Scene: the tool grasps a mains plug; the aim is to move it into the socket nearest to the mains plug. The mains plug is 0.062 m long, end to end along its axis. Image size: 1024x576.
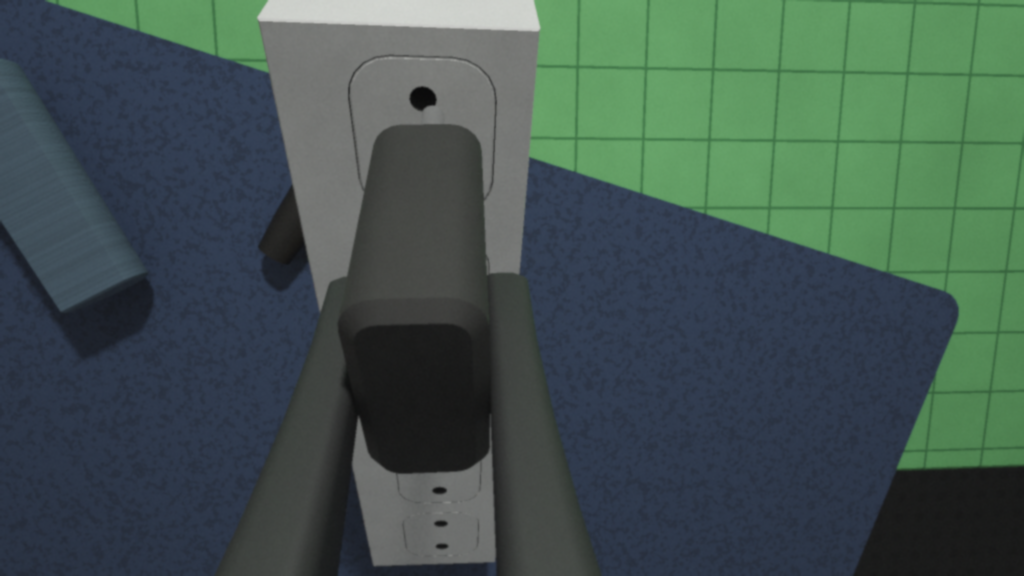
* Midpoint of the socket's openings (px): (424, 142)
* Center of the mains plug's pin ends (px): (436, 158)
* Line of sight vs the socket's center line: 29.8°
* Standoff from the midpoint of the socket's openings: 6.4 mm
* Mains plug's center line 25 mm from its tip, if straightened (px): (431, 234)
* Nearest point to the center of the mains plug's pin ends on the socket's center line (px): (423, 158)
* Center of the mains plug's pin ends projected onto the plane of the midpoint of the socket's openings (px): (437, 142)
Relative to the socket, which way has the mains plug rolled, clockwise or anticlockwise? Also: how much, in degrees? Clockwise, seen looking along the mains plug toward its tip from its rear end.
2.1° anticlockwise
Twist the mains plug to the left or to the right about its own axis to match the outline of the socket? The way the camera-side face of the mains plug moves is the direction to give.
Right
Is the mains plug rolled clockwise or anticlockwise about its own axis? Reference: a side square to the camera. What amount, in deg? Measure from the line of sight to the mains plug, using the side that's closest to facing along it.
6.5° anticlockwise
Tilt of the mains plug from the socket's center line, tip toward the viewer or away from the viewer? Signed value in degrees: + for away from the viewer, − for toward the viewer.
-0.3
